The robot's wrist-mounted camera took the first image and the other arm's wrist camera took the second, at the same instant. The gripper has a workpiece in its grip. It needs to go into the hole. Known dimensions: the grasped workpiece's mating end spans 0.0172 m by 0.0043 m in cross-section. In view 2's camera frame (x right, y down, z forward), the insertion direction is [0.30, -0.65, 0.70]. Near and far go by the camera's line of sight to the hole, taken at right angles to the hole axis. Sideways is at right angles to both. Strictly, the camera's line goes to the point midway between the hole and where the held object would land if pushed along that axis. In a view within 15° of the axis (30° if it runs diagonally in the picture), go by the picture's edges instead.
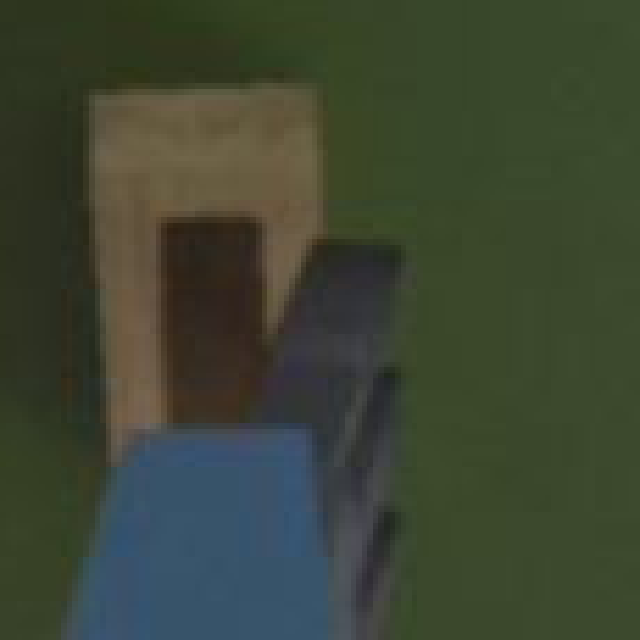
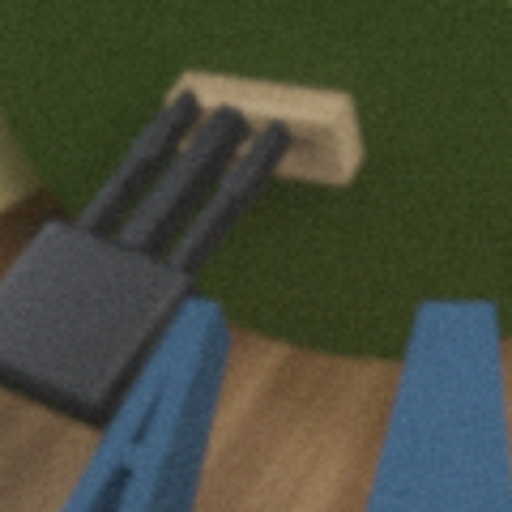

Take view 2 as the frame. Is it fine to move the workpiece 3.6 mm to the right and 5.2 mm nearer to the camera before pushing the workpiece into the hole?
Not yet. That move goes the wrong way. Swing the workpiece's rear end 2 deg to the right and 16 deg nearer to the camera, pivoting on its tip. Shift the workpiece 3.6 mm to the right and 5.2 mm further from the camera. Then push it straight in.

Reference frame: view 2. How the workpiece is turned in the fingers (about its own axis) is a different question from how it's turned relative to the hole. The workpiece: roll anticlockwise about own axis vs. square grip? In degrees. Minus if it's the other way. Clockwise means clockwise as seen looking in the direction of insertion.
+1
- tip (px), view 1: (356, 392)
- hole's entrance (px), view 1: (215, 367)
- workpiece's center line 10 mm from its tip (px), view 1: (320, 505)
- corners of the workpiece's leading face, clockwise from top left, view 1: (309, 236), (405, 244), (401, 542), (309, 534)
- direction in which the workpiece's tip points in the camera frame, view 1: [0.13, -0.47, 0.87]
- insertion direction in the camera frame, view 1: [-0.07, -0.64, 0.76]
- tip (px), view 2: (238, 114)
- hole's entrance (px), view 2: (255, 143)
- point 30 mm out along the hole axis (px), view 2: (142, 311)
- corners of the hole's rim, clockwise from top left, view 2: (188, 118), (316, 137), (323, 167), (196, 148)
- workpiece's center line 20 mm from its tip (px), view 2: (144, 239)
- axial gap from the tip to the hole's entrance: 2.0 mm
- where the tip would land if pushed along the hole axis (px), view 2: (245, 104)
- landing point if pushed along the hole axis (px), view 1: (354, 363)

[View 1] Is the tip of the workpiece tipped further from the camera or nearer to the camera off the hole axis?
further

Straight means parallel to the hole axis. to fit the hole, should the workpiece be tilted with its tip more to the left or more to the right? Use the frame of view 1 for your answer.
left

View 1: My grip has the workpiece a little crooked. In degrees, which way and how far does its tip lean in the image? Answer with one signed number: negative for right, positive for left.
-12°
